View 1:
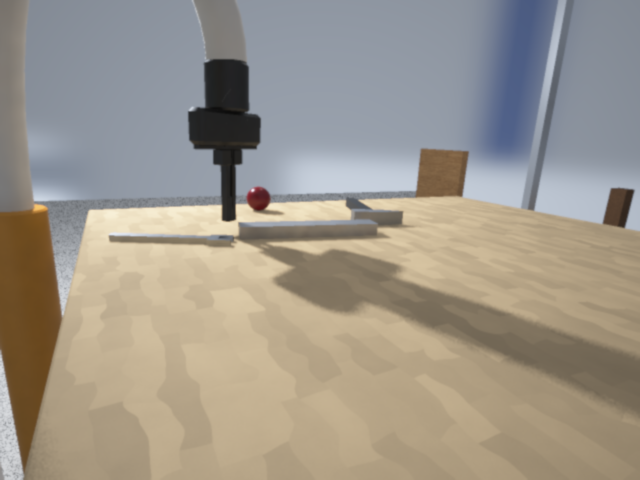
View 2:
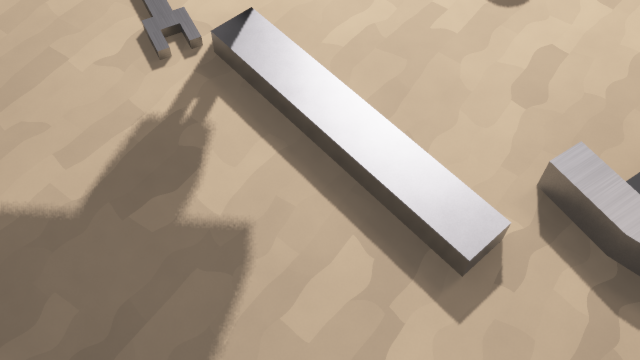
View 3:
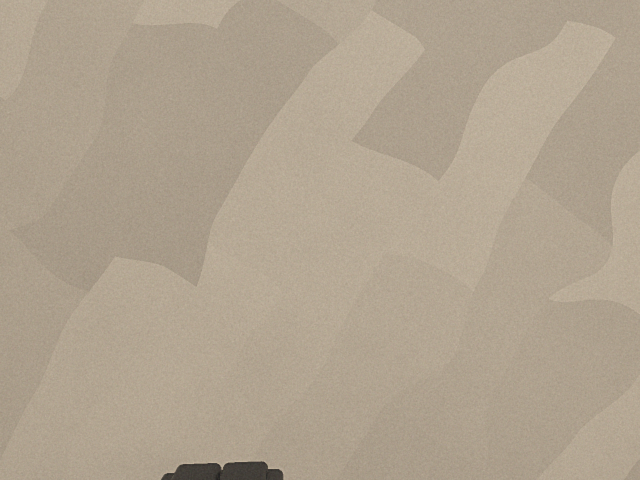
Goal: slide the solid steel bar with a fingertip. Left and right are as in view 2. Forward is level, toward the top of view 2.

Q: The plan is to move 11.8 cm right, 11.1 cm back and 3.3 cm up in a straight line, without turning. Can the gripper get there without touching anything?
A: Yes.
